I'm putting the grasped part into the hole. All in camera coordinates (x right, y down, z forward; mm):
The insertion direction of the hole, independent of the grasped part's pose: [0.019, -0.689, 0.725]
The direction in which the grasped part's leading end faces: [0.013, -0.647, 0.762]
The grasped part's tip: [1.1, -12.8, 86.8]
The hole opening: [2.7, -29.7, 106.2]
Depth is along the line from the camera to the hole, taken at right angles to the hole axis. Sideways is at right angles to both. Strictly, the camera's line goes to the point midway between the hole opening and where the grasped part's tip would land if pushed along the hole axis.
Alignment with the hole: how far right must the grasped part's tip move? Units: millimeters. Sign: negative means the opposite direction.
1.1
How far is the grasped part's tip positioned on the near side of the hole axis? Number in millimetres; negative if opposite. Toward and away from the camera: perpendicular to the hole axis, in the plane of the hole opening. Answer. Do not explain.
1.1
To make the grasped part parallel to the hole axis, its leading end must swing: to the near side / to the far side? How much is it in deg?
3° to the near side
